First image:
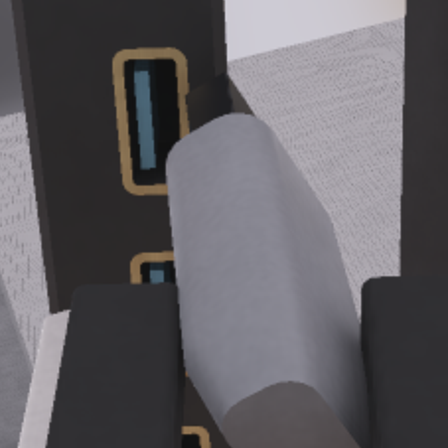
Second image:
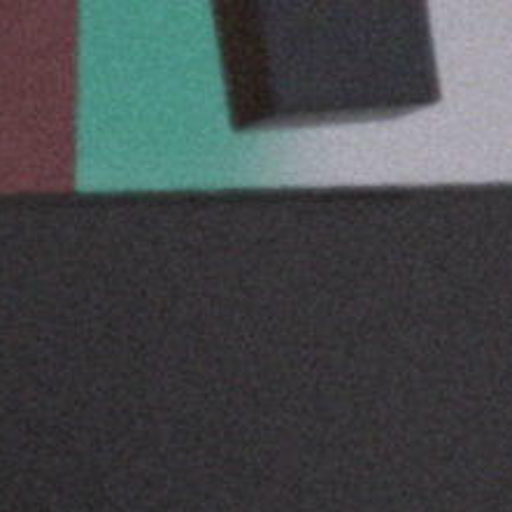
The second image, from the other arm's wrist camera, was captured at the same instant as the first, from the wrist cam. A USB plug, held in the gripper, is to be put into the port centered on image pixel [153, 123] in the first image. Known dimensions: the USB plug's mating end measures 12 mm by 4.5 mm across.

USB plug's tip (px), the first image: [238, 132]
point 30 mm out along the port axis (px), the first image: [139, 255]
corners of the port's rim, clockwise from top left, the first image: [122, 59], [175, 57], [184, 183], [133, 185]
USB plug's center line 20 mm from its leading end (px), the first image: [260, 248]
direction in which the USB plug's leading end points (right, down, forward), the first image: [-0.13, -0.62, 0.78]
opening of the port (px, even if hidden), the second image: [317, 206]
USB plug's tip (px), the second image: [338, 118]
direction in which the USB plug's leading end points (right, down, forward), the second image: [0.17, 0.98, 0.09]
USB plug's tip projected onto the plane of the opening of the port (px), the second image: [339, 178]
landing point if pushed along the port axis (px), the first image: [237, 120]
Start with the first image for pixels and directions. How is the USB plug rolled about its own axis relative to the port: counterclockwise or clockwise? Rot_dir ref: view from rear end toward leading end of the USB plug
counterclockwise
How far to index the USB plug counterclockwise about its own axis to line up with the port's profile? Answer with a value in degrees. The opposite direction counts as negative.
-29.0
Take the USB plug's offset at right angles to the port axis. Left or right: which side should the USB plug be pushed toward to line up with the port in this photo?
left
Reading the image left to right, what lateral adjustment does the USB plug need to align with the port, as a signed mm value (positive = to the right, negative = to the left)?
-7.9 mm
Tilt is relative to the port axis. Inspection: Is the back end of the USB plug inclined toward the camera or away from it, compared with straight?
The back end is inclined 8.3° away from the camera.
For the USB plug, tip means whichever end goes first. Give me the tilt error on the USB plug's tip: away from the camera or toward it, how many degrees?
Toward the camera, 8.3°
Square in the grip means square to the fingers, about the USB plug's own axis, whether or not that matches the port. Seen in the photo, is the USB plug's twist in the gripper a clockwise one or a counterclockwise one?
It's a counterclockwise twist.
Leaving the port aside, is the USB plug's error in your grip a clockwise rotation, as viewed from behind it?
No
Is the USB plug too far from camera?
No
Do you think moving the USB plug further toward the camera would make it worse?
Yes
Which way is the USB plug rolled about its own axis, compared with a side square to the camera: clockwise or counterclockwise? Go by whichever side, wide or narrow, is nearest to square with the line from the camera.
counterclockwise
